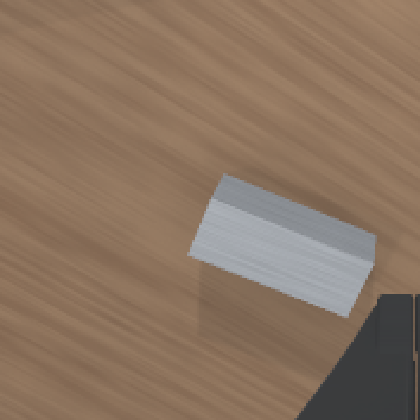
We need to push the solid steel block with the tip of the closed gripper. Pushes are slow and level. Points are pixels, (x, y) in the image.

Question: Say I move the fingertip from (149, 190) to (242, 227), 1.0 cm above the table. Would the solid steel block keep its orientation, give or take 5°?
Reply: Yes
